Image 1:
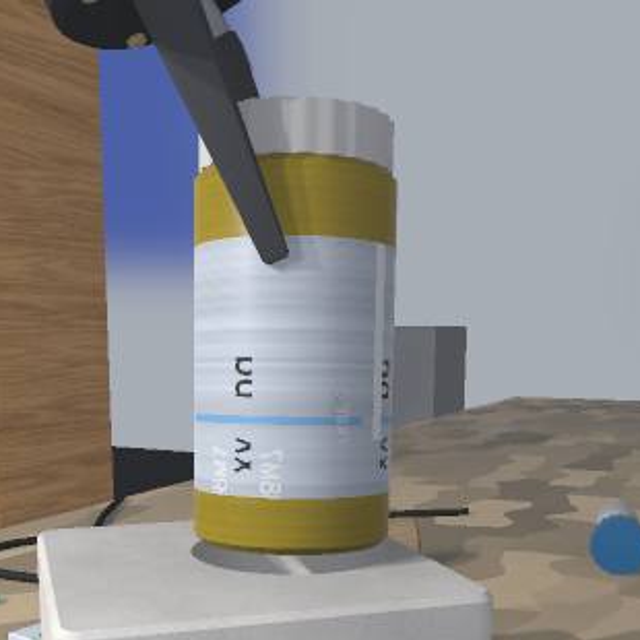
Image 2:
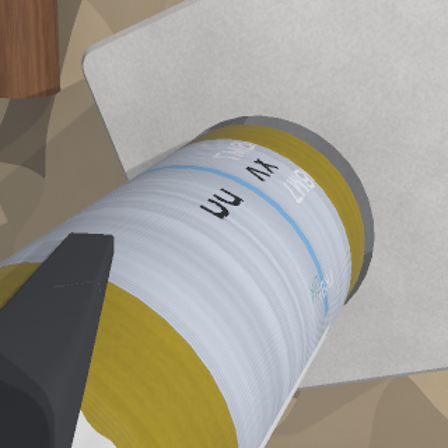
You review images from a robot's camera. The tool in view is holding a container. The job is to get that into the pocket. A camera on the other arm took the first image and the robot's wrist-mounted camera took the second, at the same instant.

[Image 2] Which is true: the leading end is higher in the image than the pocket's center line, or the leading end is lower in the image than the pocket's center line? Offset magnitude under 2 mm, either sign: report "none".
none
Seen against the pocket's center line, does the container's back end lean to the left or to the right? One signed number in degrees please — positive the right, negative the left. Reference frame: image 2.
0
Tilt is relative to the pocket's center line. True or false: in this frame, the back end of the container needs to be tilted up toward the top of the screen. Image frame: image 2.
True
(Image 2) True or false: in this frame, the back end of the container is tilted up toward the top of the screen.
False
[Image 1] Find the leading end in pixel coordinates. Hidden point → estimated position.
(291, 538)
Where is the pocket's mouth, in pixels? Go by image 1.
(291, 548)
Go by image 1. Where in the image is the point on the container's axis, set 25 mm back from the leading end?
(292, 443)
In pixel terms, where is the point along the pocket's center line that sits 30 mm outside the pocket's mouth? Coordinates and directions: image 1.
(291, 434)
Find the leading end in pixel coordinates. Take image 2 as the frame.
(258, 230)
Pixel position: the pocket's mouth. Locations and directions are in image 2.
(262, 228)
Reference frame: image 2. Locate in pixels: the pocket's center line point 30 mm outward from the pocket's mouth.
(210, 276)
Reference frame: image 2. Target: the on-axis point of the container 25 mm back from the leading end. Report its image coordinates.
(214, 276)
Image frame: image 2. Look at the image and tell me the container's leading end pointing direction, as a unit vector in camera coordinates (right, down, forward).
[0.40, -0.42, 0.82]
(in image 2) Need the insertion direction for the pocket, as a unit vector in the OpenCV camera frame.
[0.39, -0.37, 0.84]
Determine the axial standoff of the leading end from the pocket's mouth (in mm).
2.7
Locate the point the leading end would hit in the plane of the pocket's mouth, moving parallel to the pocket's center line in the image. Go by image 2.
(262, 226)
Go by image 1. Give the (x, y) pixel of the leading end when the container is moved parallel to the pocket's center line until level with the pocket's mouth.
(291, 548)
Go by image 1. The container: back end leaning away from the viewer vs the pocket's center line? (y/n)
Yes
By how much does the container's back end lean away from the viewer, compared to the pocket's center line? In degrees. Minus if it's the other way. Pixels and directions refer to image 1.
3
